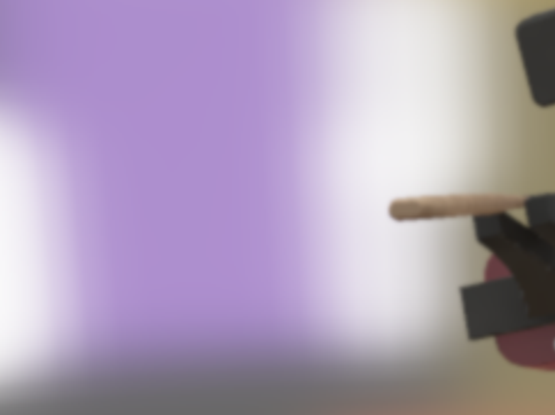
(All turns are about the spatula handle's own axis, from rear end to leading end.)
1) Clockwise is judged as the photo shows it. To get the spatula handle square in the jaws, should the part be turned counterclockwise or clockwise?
counterclockwise
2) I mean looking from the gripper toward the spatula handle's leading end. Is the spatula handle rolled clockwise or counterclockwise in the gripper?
counterclockwise
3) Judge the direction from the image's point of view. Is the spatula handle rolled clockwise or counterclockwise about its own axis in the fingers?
clockwise
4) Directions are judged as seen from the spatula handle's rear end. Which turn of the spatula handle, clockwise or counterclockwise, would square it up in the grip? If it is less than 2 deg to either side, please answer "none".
clockwise
